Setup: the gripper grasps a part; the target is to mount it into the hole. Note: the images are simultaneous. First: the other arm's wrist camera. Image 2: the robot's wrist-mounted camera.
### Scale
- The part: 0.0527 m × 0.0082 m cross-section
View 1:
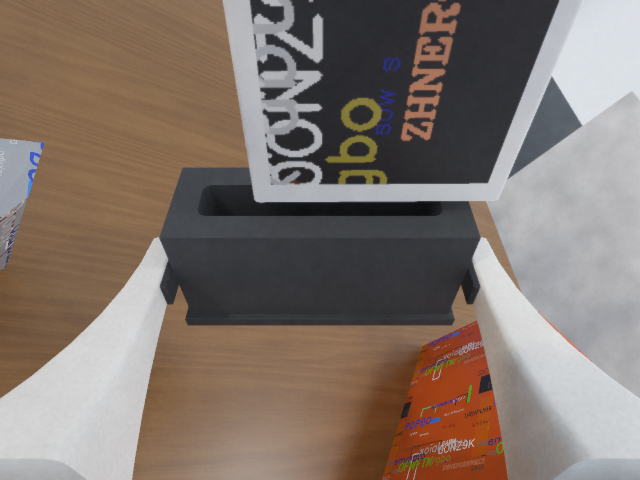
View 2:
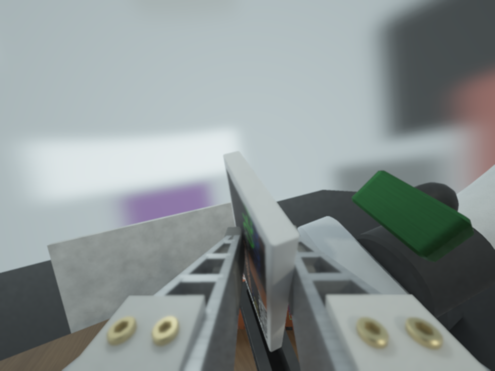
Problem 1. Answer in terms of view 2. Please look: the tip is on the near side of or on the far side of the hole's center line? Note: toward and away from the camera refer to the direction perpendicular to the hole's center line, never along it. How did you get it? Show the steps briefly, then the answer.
View 2: tip at [259, 304], hole at [265, 326]
View 1: tip at [375, 189], hole at [319, 199]
Let g be the gap along the axis, d the offset away from view 2's camera, and s the offset to the right in view 2
s ≈ -3.1 mm
In view 2 it looks 12.3 mm out along the axis: 0.26 g + 0.97 d + 0.04 s = 12.3
In view 1 it looks 2.4 mm out along the axis: 0.73 g - 0.22 d - 0.65 s = 2.4
Solving: g = 4.1 mm, d = 11.7 mm
=> far side

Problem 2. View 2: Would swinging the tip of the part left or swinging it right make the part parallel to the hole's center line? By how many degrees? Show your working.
Tip at [259, 304]
50 mm back along its center line: [257, 269]
If it were straight, that would be at [257, 269]
The difference has a component of 0.0 px left
At about 1.79 px/mm, that's 0.0 / 1.79 = 0.0 mm
Its rear end leans asin(0.0 / 50) = 0° that way
=> 0 degrees

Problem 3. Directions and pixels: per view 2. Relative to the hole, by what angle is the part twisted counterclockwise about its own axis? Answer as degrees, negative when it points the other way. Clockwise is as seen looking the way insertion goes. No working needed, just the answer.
+1

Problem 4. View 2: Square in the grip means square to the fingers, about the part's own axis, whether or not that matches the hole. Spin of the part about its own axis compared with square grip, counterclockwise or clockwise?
counterclockwise
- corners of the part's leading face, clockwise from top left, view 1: [257, 177], [489, 176], [499, 201], [253, 202]
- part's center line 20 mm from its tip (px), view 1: [385, 108]
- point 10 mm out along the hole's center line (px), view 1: [319, 165]
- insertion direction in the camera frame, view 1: [0.00, 0.66, 0.75]
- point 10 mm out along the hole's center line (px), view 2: [265, 321]
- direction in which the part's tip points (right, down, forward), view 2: [0.07, 0.79, 0.61]
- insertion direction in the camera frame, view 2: [0.07, 0.79, 0.61]
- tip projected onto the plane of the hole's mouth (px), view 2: [260, 306]
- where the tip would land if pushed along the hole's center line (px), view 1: [373, 202]
